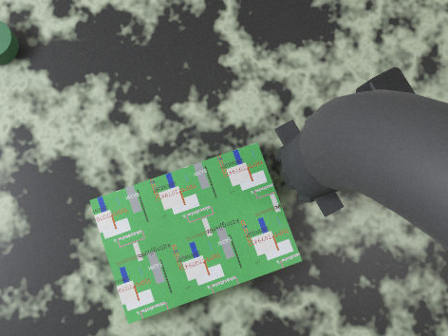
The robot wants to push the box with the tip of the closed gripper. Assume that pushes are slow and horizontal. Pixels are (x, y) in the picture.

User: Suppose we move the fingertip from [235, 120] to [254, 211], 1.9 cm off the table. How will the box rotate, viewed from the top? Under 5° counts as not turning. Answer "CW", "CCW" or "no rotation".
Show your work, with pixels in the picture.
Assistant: In the picture, it goes mostly down.
The center of mass is at [194, 230].
The push's line passes right of the center of mass.
Pushing down, right of the center of mass, turns it clockwise.
Answer: CW
